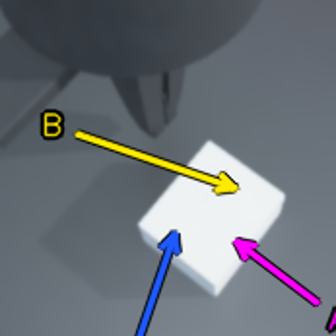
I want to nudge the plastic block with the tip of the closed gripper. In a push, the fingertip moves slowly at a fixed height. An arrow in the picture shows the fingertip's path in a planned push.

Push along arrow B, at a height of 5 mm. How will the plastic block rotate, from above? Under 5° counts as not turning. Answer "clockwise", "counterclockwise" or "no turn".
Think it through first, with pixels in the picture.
The push goes from [78, 134] to [234, 187].
In the picture, it goes mostly right.
The center of mass is at [212, 218]. Projected to the push's height, it's at [212, 223].
The push's line passes above the center of mass.
Pushing right, above the center of mass, turns it clockwise.
Answer: clockwise
